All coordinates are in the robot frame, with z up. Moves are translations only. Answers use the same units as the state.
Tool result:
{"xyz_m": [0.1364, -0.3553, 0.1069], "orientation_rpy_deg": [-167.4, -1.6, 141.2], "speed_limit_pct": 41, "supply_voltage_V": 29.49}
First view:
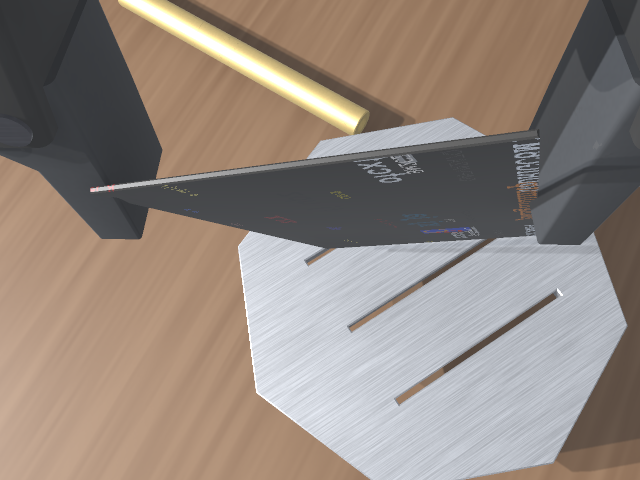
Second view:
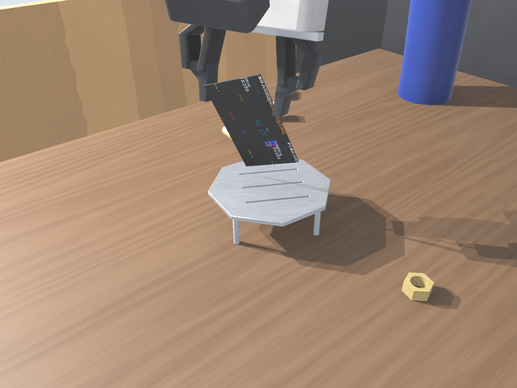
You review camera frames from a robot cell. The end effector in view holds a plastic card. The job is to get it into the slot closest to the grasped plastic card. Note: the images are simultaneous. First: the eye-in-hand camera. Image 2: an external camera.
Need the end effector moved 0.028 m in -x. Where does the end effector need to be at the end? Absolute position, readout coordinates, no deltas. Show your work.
Now at [0.1364, -0.3553, 0.1069]
Move by [-0.0280, 0.0000, 0.0000]
x: 0.1364 - 0.0280 = 0.1084
y: -0.3553 + 0.0000 = -0.3553
z: 0.1069 + 0.0000 = 0.1069
Answer: [0.1084, -0.3553, 0.1069]
